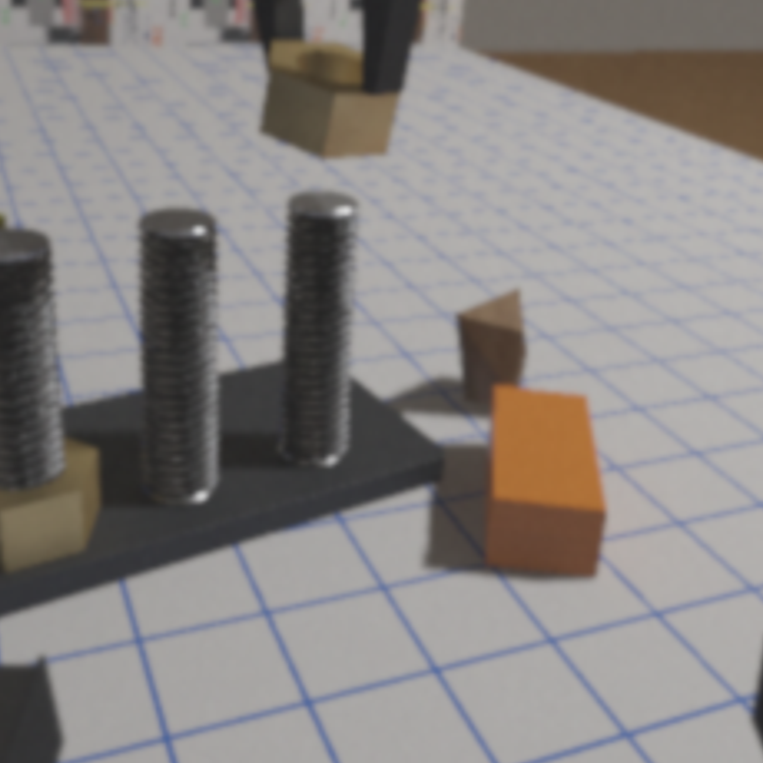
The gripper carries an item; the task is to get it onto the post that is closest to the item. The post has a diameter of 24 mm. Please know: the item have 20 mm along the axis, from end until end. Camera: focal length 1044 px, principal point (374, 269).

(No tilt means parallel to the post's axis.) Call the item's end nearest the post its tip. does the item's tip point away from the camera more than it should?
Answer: yes
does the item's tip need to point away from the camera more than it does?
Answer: no
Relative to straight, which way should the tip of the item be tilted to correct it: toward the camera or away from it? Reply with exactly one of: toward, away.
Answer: toward
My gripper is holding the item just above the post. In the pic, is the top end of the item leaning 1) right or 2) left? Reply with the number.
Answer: 1
